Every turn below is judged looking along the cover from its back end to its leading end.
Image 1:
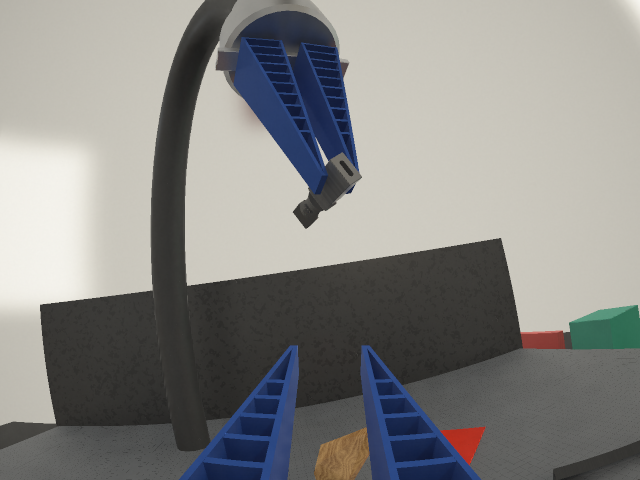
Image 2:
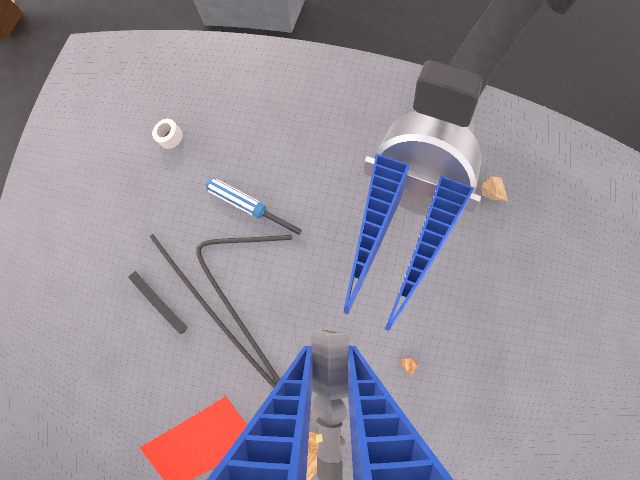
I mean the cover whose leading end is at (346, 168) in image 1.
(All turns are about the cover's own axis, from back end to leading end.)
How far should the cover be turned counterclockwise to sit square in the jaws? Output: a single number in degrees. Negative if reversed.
+30

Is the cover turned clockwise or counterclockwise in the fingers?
clockwise
